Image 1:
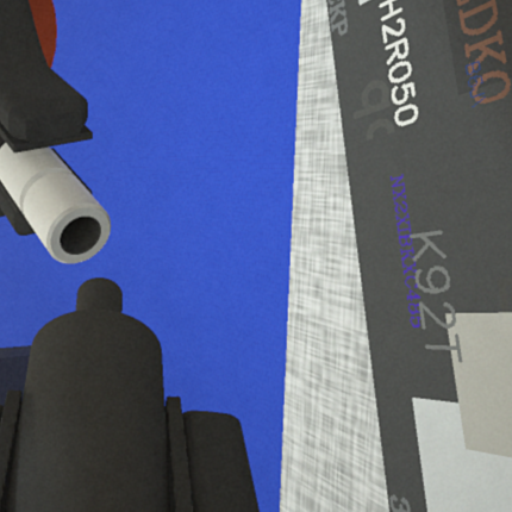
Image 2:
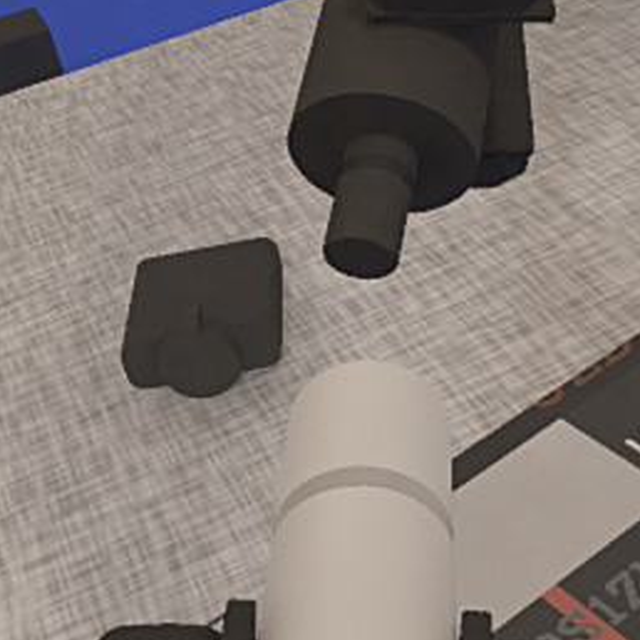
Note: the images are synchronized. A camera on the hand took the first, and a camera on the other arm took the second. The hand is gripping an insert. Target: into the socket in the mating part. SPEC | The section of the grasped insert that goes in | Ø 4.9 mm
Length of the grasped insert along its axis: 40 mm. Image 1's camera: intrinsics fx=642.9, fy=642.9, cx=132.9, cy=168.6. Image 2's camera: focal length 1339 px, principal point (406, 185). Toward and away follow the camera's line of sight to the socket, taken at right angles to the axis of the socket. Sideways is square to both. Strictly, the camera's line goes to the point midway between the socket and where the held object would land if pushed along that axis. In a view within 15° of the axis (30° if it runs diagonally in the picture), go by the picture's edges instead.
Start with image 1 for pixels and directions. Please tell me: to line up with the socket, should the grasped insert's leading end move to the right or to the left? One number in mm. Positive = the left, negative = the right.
-2.2
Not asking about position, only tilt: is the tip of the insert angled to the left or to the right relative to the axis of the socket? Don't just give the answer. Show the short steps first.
Tip at (99, 292)
20 mm back along its center line: (90, 467)
If it were straight, that would be at (198, 429)
The difference has a component of 109.7 px to the left
At about 12.21 px/mm, that's 109.7 / 12.21 = 9.0 mm
Its back end leans asin(9.0 / 20) = 27° that way, so its tip points to the right
=> right
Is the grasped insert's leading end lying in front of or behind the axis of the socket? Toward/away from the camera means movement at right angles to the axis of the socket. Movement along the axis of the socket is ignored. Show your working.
Image 1: tip at (99, 292), socket at (80, 235)
Image 2: tip at (359, 259), socket at (369, 423)
Let g be the gap along the axis, d the offset away from image 1's camera, and s the offset to the right in image 1
s ≈ -2.2 mm
In image 1 it looks 6.2 mm out along the axis: 0.64 g + 0.76 d + 0.02 s = 6.2
In image 2 it looks 10.2 mm out along the axis: 0.6 g - 0.39 d - 0.7 s = 10.2
Solving: g = 12.8 mm, d = -2.5 mm
=> in front
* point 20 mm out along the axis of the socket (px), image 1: (157, 334)
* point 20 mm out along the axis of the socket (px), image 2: (379, 247)
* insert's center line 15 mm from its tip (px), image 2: (397, 82)
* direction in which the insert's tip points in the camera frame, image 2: [-0.15, 0.79, -0.59]
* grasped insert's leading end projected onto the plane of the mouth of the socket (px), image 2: (350, 375)
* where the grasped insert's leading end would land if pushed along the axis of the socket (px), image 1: (57, 233)
